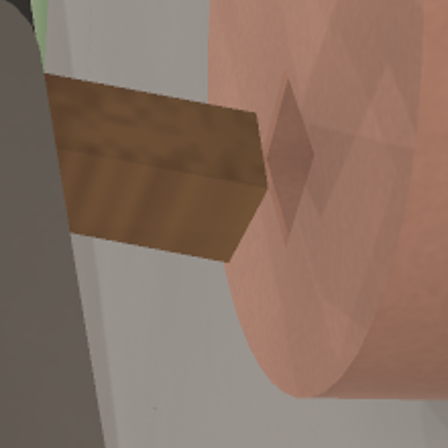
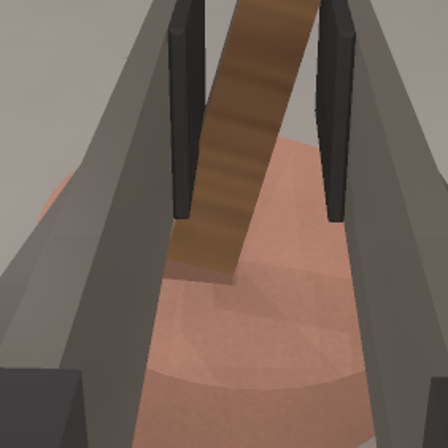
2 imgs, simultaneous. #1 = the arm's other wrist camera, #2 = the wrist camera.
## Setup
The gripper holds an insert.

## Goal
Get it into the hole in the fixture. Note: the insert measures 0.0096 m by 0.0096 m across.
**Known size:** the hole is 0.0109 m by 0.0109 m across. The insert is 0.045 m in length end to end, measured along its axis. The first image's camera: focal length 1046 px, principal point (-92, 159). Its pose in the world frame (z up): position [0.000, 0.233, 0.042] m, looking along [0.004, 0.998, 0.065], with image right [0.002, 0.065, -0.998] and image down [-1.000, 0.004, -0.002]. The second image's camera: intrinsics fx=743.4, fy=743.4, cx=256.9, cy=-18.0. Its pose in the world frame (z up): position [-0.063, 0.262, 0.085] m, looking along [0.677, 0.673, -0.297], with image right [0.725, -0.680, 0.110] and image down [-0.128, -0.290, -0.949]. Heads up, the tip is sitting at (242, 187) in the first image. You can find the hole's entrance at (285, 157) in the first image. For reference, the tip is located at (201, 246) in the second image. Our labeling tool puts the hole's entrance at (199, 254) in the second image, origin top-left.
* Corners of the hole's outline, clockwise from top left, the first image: (284, 73), (312, 154), (285, 241), (262, 159)
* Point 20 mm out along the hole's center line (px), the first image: (64, 156)
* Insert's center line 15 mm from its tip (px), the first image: (75, 156)
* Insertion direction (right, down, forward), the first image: [1.00, 0.00, -0.07]
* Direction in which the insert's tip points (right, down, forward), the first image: [0.98, 0.19, -0.01]
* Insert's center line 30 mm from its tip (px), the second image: (261, 50)
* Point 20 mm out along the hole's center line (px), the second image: (211, 134)
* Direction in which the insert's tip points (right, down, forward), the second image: [-0.28, 0.94, 0.20]
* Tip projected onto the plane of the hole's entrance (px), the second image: (198, 274)
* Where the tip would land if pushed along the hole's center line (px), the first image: (296, 188)
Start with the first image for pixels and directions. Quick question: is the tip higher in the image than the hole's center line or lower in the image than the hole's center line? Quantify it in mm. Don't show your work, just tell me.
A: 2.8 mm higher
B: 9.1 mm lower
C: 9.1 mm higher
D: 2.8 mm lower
D
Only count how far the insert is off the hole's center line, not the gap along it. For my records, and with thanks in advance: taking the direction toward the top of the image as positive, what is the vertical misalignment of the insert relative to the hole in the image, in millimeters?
-2.8 mm
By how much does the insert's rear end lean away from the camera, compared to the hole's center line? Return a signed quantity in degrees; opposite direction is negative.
-3
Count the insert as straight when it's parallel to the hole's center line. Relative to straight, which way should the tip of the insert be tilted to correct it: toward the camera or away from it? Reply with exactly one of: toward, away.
toward
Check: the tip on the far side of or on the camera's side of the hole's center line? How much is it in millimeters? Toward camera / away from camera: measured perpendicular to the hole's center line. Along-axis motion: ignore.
Camera's side, 3.3 mm
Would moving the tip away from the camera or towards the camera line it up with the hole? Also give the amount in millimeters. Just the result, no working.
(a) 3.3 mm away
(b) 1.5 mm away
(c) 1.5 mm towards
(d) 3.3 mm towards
a
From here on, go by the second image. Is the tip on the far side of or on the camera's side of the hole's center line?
Camera's side
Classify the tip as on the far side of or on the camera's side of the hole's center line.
Camera's side
